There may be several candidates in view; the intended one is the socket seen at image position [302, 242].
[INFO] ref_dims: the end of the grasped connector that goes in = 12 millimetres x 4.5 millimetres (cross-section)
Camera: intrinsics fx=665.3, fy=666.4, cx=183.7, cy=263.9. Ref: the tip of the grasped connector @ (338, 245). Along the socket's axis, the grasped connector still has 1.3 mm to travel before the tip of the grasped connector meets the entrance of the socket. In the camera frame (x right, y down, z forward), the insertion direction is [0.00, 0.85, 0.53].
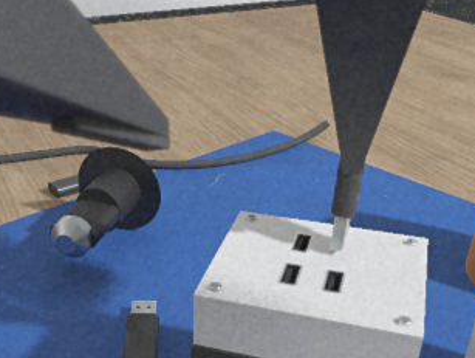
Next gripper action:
Swing the grasped connector's top 12° nearer to the camera, pivoting on its bottom. Shift the grasped connector 12.5 mm to the left and 1.4 mm further from the camera. Then push it straight in.
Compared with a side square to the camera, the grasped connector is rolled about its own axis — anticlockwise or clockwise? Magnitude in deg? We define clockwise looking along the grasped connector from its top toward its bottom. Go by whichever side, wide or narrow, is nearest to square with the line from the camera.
Clockwise, 5°
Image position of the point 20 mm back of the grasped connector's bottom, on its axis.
(347, 189)
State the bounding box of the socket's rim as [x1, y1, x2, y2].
[292, 233, 311, 252]
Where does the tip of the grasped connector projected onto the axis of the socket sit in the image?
(302, 239)
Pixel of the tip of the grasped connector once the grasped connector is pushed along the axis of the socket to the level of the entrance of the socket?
(337, 248)
